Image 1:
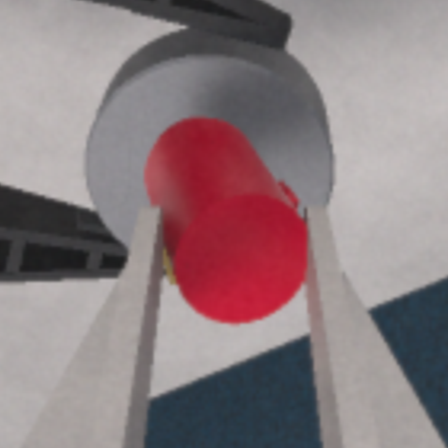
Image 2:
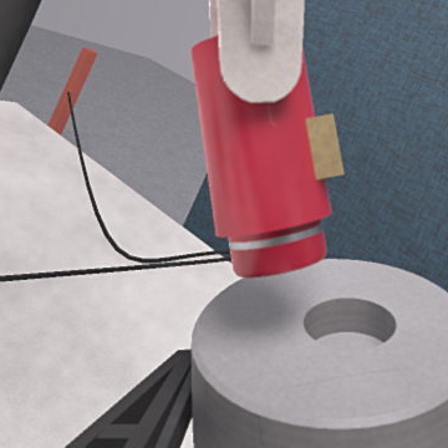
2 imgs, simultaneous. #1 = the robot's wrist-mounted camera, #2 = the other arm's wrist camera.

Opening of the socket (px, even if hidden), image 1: (198, 182)
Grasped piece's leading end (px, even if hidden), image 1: (193, 157)
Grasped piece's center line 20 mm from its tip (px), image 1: (218, 207)
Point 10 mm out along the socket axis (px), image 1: (194, 212)
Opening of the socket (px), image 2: (349, 321)
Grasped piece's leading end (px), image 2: (281, 264)
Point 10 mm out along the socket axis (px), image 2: (349, 262)
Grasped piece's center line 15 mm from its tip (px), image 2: (266, 168)
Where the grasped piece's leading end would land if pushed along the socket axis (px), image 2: (281, 331)
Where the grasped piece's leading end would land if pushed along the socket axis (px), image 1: (198, 127)

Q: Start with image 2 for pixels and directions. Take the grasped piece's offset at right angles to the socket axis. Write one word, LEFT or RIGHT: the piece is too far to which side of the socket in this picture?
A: LEFT

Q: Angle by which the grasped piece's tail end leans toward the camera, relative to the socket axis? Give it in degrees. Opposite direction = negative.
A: -13

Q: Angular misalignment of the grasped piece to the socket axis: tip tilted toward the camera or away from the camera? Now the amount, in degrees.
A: 13° toward

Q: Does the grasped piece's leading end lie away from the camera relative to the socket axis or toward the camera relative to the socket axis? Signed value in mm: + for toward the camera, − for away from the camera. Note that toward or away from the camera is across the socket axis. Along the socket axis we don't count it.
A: 2.8

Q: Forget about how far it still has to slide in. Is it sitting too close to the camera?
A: Yes
